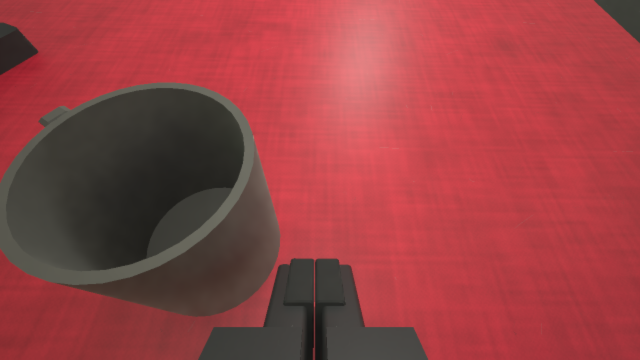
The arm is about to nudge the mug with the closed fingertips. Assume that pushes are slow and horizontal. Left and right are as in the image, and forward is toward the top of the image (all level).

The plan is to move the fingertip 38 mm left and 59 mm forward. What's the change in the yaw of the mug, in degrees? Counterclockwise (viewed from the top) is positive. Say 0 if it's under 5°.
23

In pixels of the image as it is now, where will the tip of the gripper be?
(235, 159)

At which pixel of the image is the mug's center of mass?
(182, 213)
